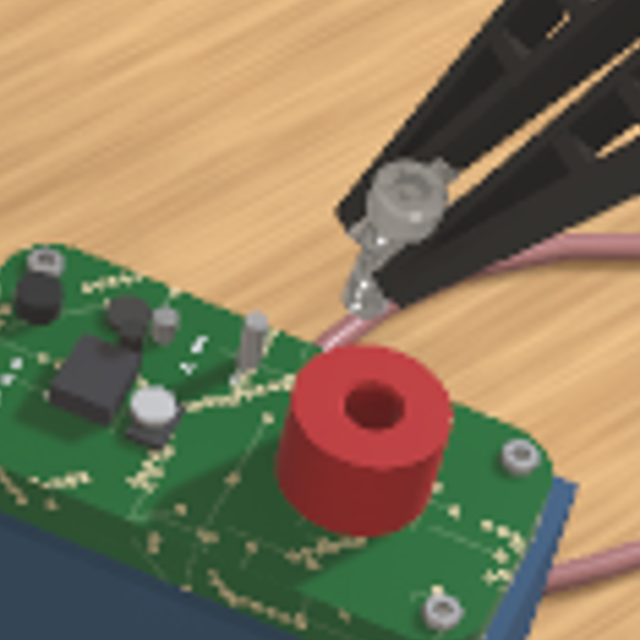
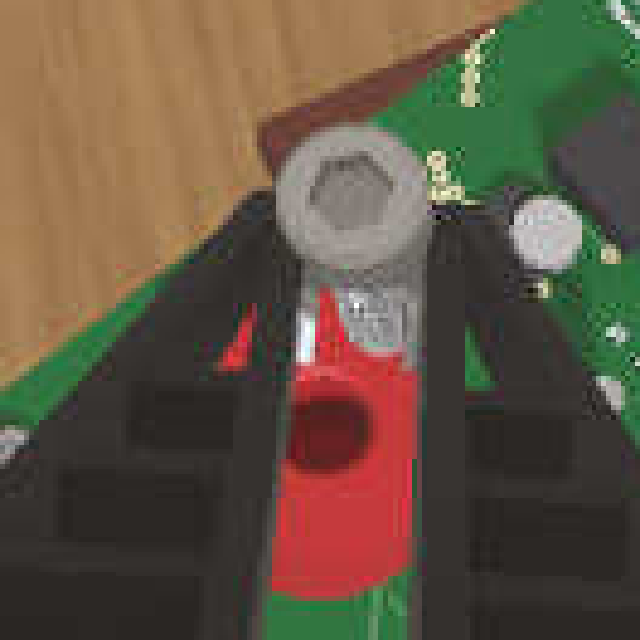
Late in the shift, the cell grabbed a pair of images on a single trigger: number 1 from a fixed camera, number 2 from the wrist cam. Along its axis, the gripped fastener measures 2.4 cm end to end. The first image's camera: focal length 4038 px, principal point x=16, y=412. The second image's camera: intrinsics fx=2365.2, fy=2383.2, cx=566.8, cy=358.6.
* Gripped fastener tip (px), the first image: x=363, y=301
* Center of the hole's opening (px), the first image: x=372, y=405
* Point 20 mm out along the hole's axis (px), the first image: x=398, y=305
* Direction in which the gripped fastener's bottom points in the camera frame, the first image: [-0.18, 0.55, 0.81]
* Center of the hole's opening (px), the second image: x=323, y=420
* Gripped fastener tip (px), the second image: x=384, y=315
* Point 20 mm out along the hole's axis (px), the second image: x=326, y=334
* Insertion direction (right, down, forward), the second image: [-0.11, 0.32, 0.94]
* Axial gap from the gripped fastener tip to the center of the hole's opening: 17 mm
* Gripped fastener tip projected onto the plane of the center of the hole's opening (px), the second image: x=376, y=391
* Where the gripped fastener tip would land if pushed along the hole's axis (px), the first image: x=341, y=388

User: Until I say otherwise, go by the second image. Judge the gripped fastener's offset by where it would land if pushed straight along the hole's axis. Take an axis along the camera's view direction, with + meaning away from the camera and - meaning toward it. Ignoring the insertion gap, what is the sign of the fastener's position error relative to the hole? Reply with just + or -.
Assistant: +

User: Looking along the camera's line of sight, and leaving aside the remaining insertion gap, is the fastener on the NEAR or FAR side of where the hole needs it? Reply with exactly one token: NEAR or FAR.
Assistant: FAR

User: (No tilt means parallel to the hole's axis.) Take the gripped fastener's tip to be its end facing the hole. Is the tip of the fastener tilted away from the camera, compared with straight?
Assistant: Yes

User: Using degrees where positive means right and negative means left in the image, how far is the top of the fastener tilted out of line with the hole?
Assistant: -7°

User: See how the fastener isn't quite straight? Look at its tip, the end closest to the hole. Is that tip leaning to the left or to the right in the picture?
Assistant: Right

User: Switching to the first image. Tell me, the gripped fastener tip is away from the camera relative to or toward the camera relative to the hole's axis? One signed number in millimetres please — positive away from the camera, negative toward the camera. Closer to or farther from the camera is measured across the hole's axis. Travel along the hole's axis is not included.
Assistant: +2

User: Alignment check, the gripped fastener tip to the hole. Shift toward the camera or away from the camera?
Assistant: Toward
